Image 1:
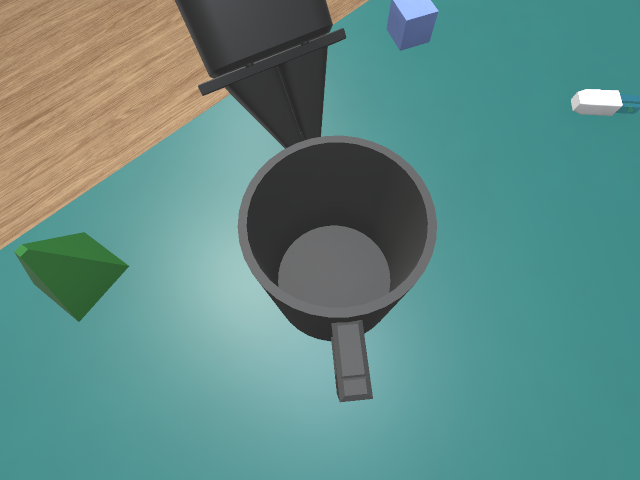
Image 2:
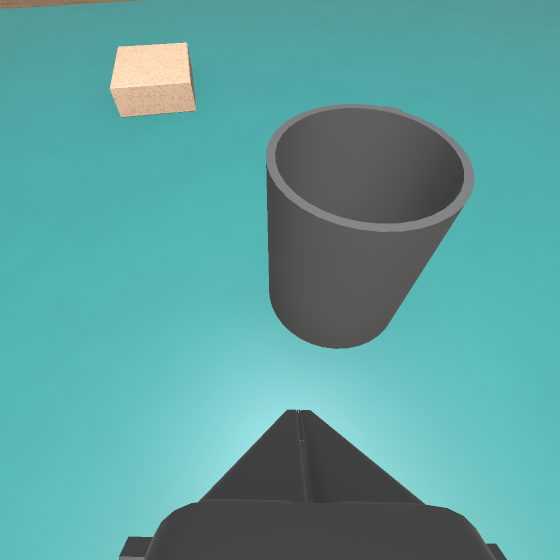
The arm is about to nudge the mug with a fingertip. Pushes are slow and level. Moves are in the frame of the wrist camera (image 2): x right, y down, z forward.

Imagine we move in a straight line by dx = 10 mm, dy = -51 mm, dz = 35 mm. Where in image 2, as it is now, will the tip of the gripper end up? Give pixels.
(312, 305)

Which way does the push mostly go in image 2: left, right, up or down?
up

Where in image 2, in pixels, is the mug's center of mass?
(346, 238)

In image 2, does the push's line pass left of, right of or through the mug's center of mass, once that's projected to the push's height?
Left of it

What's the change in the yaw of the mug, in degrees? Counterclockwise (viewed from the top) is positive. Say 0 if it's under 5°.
-6
